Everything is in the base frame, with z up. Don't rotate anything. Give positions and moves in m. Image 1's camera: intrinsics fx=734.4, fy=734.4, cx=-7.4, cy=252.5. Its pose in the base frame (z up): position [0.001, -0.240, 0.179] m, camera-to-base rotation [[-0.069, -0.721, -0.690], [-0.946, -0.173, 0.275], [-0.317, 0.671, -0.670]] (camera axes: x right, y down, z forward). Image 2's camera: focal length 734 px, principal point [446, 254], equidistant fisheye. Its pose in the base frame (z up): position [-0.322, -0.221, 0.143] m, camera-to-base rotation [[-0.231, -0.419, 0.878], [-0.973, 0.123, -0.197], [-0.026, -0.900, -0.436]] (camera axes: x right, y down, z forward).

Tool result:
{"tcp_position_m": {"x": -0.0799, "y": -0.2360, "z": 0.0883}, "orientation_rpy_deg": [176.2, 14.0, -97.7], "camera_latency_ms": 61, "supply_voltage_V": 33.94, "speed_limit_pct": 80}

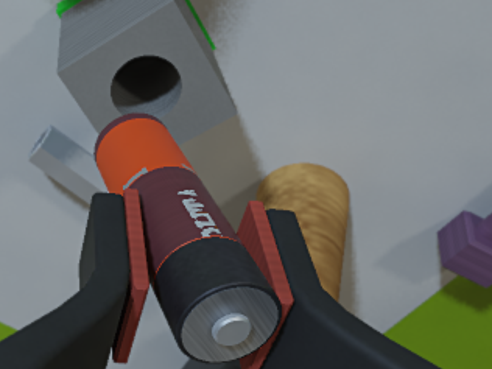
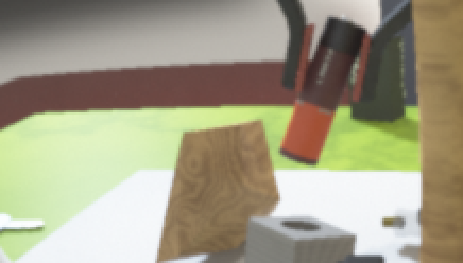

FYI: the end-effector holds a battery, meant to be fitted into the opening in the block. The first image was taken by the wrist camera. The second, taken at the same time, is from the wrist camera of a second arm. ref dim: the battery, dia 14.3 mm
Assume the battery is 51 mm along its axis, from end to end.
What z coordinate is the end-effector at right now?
0.0883 m
